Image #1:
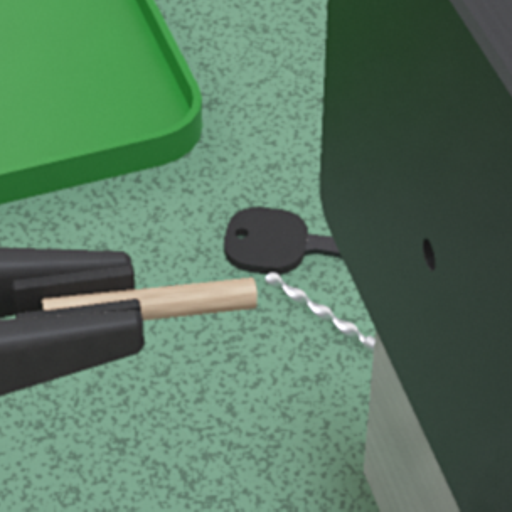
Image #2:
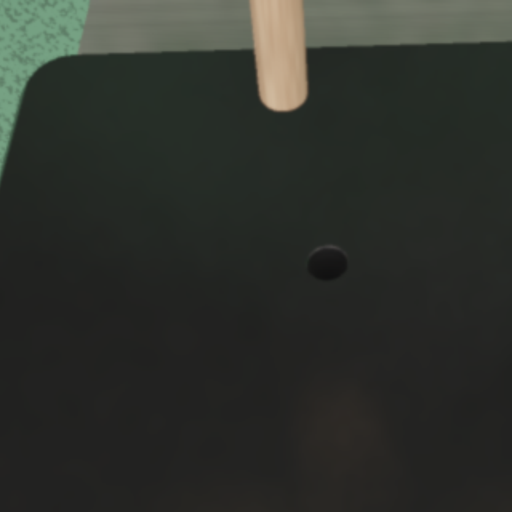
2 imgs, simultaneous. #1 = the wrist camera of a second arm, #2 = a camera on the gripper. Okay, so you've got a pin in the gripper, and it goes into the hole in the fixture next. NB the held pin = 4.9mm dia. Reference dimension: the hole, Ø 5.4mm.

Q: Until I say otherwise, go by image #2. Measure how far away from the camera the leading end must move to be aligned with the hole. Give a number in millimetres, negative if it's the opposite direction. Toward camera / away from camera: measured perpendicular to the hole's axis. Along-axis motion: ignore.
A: 2

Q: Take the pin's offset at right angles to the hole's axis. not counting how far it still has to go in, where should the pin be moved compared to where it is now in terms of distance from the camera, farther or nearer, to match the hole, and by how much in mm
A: farther, 2 mm

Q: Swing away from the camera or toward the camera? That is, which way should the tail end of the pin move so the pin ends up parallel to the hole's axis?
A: away

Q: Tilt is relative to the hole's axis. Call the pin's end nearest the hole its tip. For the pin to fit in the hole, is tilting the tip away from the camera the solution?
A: No

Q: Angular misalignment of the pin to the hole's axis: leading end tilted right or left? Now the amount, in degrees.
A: 4° left

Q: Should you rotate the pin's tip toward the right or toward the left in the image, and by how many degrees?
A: Toward the right, 4°

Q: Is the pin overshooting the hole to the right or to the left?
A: left

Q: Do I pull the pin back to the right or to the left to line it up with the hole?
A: right
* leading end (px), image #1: x=253, y=293
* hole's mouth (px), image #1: x=428, y=254
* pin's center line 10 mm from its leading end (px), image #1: x=191, y=299
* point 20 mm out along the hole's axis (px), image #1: x=313, y=279
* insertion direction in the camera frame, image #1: [0.96, -0.18, 0.21]
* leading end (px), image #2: x=283, y=91
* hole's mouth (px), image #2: x=327, y=263
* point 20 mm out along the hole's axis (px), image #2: x=312, y=152
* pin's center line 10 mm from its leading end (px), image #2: x=277, y=12
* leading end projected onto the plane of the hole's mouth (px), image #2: x=313, y=274
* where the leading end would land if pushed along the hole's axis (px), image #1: x=433, y=253
